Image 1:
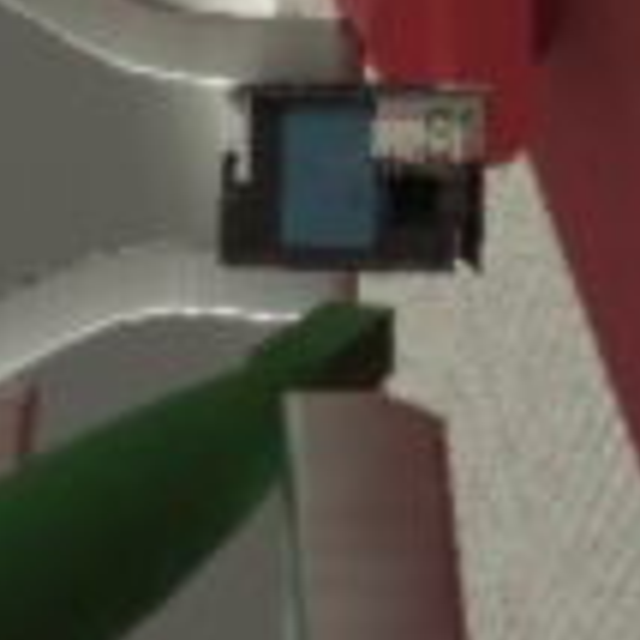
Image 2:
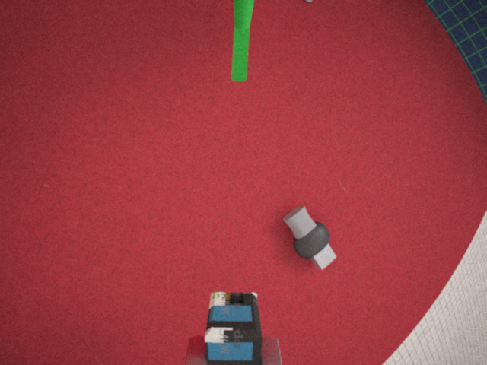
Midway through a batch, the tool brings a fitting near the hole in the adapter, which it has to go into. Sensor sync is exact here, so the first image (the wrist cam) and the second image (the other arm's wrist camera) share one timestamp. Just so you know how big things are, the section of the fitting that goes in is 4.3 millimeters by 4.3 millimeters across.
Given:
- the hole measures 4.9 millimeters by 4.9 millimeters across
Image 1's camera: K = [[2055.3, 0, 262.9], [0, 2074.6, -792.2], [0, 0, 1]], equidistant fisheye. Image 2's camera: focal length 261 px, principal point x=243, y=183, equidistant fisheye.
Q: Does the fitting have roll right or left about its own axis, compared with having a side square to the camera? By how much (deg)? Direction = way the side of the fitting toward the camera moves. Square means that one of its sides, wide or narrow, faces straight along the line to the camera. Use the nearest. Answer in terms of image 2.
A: Can't tell exactly from this view: probably between 15 degrees left and 18 degrees right. I'd look again from closer, or from another side.
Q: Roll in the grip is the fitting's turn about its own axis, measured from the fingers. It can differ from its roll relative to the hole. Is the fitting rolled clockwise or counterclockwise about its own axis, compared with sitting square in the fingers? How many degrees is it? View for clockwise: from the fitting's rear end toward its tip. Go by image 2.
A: Hard to tell from this view: somewhere between 16 degrees clockwise and 15 degrees counterclockwise. A closer look or another angle would help.
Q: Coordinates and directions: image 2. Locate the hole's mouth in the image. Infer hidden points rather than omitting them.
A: x=236, y=299
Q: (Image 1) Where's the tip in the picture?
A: x=362, y=335
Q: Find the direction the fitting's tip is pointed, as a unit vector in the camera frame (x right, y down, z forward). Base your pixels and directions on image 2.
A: [-0.06, 0.93, 0.35]
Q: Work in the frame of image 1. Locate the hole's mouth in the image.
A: x=413, y=200
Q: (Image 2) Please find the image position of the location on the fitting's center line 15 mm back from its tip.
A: x=241, y=32
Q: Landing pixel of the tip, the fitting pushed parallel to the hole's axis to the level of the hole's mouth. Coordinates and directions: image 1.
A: x=415, y=193
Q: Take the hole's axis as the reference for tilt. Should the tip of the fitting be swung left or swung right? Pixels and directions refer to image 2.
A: It should be swung right.
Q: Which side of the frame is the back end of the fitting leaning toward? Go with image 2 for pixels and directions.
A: Right
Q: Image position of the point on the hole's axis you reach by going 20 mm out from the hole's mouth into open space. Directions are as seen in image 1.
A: x=403, y=229
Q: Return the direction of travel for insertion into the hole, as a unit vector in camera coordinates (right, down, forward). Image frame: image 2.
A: [-0.02, 0.98, 0.17]
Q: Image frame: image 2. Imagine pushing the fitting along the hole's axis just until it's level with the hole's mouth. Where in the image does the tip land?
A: x=234, y=299
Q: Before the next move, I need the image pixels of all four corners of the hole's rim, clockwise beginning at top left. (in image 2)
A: x=230, y=295, x=243, y=295, x=243, y=303, x=229, y=303
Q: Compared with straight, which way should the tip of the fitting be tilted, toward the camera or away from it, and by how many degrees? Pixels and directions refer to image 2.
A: Toward the camera, 11°
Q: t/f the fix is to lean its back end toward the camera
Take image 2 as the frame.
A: false
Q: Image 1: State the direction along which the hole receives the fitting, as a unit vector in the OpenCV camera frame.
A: [0.12, 0.34, 0.93]
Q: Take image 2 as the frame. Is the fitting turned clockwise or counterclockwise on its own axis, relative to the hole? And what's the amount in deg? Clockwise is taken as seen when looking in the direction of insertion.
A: Unclear from this view: probably between 16 degrees clockwise and 15 degrees counterclockwise. I'd look again from closer, or from another side.
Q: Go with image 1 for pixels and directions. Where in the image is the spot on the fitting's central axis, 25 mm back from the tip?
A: x=229, y=435
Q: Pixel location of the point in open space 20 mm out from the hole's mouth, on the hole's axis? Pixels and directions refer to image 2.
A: x=237, y=249
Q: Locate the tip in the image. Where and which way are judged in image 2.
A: x=238, y=80
